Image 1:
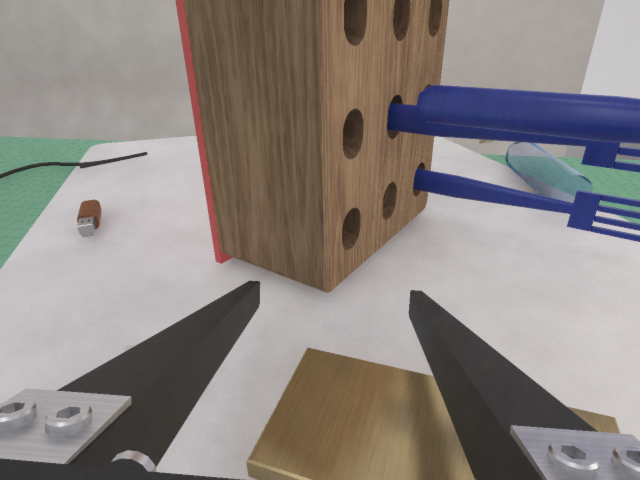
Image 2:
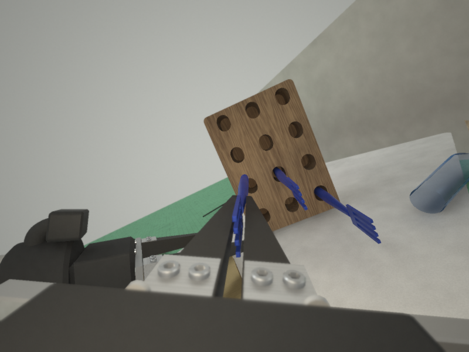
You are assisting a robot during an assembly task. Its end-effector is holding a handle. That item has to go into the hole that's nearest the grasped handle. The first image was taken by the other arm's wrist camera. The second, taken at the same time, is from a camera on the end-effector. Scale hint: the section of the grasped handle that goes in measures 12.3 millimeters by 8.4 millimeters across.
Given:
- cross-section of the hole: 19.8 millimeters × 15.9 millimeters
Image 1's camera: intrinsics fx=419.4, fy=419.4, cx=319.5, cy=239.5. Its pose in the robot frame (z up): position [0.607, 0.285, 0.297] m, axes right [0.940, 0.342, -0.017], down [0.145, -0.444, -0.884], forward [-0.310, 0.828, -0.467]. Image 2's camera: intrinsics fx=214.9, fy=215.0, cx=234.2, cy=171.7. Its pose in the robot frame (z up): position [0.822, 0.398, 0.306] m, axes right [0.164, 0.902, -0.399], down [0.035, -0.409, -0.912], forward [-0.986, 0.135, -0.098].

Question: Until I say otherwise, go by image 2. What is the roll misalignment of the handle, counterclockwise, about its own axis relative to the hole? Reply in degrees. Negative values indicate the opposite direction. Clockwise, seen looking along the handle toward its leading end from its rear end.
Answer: -18
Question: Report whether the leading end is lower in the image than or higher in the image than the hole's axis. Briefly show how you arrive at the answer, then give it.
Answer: Leading end at [244, 179], hole at [250, 185]
Gap along the axis ≈ 26.8 mm
Pushed straight in, it lands at [245, 175]
Its miss has a component of 10.2 px up in the image
Scale that way ≈ 0.79 px/mm
Offset = 10.2 / 0.79 = 12.9 mm
Final answer: Higher
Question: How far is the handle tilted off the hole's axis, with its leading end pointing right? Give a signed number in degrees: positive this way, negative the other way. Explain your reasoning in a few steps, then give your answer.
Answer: Leading end at [244, 179]
50 mm back along its center line: [243, 188]
If it were straight, that would be at [243, 188]
The difference has a component of 0.1 px left
At about 1.13 px/mm, that's 0.1 / 1.13 = 0.1 mm
Its rear end leans asin(0.1 / 50) = 0° that way
Final answer: 0
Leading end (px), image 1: [419, 102]
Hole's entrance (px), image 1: [353, 134]
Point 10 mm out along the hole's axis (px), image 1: [375, 137]
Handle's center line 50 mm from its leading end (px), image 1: [586, 117]
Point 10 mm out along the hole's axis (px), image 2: [250, 187]
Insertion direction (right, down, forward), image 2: [0.07, -0.14, 0.99]
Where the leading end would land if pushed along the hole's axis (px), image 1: [352, 96]
